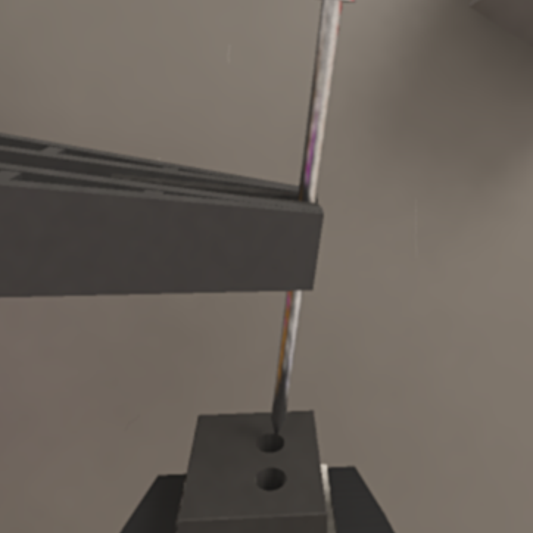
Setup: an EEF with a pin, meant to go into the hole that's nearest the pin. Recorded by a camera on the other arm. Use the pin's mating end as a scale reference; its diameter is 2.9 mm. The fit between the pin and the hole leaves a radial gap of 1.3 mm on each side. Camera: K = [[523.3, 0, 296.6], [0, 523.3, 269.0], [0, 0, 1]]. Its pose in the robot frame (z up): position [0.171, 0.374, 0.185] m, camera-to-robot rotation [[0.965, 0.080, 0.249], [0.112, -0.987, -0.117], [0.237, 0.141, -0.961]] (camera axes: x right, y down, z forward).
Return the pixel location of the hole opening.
(270, 442)

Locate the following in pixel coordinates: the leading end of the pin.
(276, 435)

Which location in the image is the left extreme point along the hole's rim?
(256, 443)

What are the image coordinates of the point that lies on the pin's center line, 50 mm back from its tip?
(309, 177)

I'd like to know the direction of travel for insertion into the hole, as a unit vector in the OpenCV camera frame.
[0.01, 0.93, 0.37]

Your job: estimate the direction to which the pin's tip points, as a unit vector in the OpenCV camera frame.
[-0.12, 0.91, 0.39]

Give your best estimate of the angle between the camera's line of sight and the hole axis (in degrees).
50 degrees

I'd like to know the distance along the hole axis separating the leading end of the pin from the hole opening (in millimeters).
0.9 mm

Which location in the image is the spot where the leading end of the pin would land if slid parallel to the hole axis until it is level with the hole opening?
(276, 439)

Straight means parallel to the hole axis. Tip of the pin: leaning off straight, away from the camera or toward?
Away

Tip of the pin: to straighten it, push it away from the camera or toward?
Toward

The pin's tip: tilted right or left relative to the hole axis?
left

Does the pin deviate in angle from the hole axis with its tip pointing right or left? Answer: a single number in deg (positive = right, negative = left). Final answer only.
-7

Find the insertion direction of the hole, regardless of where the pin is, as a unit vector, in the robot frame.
[0.18, -0.96, -0.22]

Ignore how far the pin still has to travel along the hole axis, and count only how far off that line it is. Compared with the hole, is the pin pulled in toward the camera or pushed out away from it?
Pushed out

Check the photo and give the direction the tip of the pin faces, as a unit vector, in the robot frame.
[0.06, -0.96, -0.28]

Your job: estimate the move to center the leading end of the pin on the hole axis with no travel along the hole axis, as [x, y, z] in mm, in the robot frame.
[-1.2, -0.4, 0.8]

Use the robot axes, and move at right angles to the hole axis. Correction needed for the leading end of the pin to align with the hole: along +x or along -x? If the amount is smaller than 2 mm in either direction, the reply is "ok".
ok

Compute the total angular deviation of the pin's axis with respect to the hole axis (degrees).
8 degrees
